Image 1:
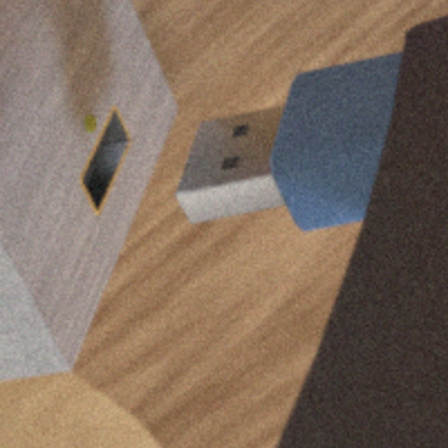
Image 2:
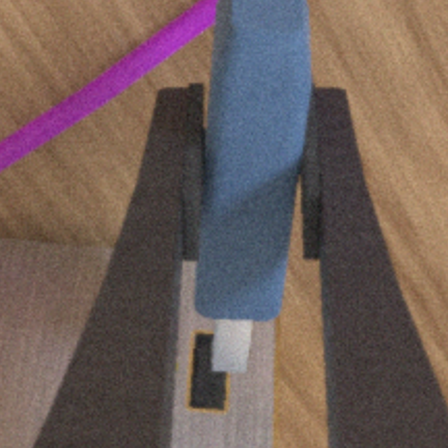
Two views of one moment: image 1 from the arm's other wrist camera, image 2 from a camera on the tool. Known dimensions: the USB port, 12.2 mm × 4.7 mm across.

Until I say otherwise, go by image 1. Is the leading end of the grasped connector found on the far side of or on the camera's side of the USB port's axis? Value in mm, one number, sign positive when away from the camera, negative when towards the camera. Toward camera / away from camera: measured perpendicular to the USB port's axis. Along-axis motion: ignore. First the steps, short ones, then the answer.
Image 1: tip at x=194, y=171, USB port at x=106, y=159
Image 2: tip at x=230, y=334, USB port at x=209, y=370
Let g be the gap along the axis, d the offset away from image 1's camera, and s the offset downward in image 1
s ≈ 2.9 mm
In image 1 it looks 9.0 mm out along the axis: 0.9 g + 0.44 d = 9.0
In image 2 it looks 2.0 mm across the axis (right is positive): 0.54 d + 0.84 s = 2.0
Solving: g = 10.4 mm, d = -0.8 mm
=> -0.8

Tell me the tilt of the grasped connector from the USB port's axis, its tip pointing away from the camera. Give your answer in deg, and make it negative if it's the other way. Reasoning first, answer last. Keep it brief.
Tip at x=194, y=171
20 mm back along its center line: x=367, y=137
If it were straight, that would be at x=369, y=144
The difference has a component of 1.2 px towards the camera
At about 2.72 px/mm, that's 1.2 / 2.72 = 0.4 mm
Its tail end leans asin(0.4 / 20) = 1° that way, so its tip points away from the camera
=> 1

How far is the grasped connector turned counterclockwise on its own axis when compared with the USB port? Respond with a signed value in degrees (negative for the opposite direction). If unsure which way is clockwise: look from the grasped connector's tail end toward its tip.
1

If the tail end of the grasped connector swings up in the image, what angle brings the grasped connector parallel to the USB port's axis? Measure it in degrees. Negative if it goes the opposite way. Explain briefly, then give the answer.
Tip at x=194, y=171
20 mm back along its center line: x=367, y=137
If it were straight, that would be at x=369, y=144
The difference has a component of 7.4 px up in the image
At about 9.41 px/mm, that's 7.4 / 9.41 = 0.8 mm
Its tail end leans asin(0.8 / 20) = 2° that way, so its tip points down in the image
=> -2
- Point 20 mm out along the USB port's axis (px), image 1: x=276, y=131
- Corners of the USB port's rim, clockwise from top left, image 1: x=114, y=108, x=129, y=140, x=97, y=212, x=81, y=180
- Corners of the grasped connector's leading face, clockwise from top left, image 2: x=214, y=297, x=249, y=298, x=248, y=373, x=211, y=372
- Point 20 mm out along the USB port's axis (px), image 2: x=226, y=267
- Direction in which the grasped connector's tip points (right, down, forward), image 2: [-0.11, 0.83, 0.55]
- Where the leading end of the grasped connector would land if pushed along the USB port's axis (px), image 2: x=221, y=387
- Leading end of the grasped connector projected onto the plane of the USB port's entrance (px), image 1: x=105, y=186
